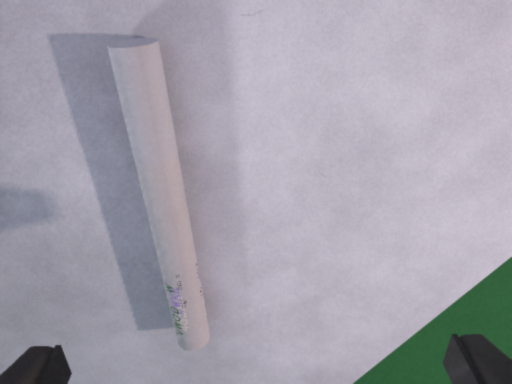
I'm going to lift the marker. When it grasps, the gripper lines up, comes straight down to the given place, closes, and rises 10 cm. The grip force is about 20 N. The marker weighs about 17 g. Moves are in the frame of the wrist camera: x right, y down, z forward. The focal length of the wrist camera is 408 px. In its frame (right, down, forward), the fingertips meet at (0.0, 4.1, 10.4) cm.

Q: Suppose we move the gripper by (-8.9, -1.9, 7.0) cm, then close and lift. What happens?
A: A finger hits the marker on the way in.

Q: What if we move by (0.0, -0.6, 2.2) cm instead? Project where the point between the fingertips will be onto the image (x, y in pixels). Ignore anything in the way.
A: (257, 304)
